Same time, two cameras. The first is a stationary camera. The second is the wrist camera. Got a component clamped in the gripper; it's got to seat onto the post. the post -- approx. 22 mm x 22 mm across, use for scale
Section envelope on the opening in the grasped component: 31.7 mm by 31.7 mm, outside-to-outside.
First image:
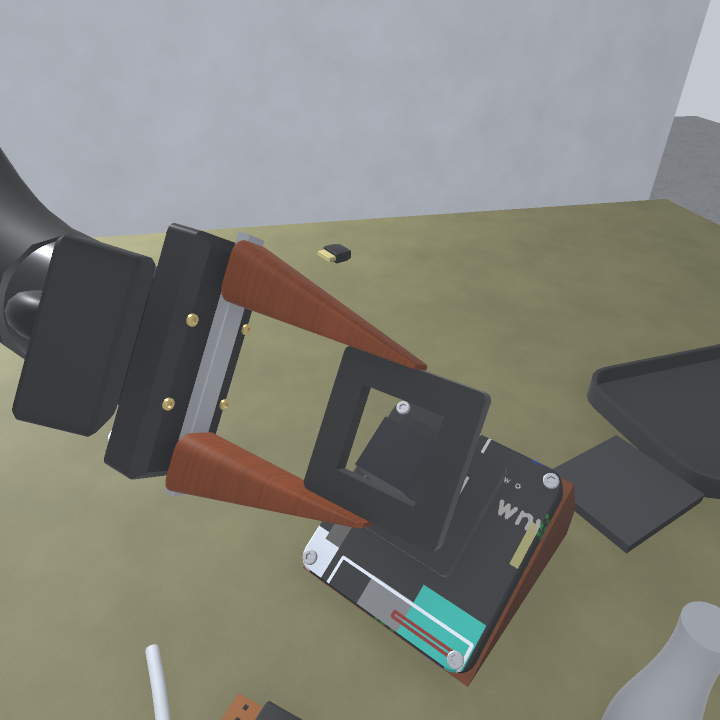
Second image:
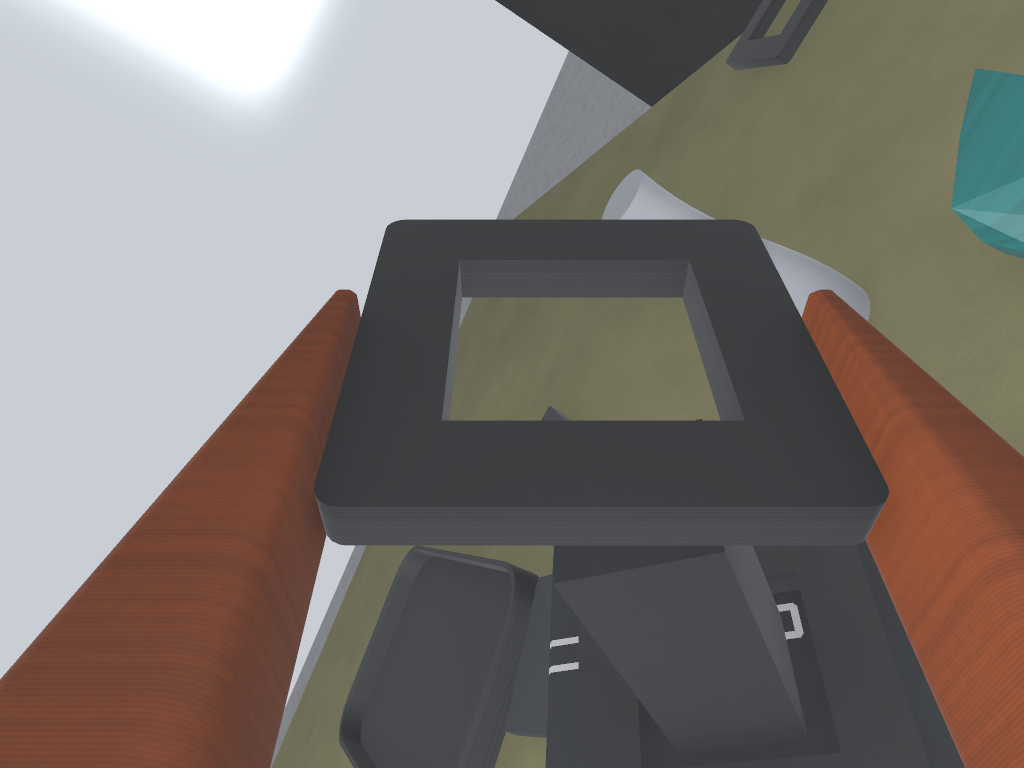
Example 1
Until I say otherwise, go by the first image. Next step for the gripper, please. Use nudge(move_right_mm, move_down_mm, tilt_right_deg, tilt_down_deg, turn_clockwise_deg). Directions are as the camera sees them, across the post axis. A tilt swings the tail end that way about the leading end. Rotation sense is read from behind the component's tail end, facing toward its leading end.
nudge(-6.0, -3.7, 12, -21, 4)
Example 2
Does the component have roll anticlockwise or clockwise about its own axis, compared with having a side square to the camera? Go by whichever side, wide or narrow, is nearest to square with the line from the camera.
clockwise
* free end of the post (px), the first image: (393, 452)
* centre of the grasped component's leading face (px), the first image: (395, 443)
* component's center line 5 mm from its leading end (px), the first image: (389, 443)
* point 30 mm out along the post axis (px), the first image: (369, 423)
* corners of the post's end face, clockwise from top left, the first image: (385, 416), (432, 440), (402, 491), (354, 464)
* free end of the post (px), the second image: (630, 497)
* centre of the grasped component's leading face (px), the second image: (579, 368)
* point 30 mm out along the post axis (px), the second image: (543, 336)
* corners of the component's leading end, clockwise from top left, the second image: (393, 255), (742, 255), (876, 547), (320, 547)
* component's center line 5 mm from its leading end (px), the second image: (581, 337)
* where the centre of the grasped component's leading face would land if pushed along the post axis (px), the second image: (626, 458)
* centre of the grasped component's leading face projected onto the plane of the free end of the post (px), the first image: (408, 460)
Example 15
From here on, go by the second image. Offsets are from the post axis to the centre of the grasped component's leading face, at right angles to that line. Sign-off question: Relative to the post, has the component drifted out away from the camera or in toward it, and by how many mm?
Out away from the camera, 6.7 mm
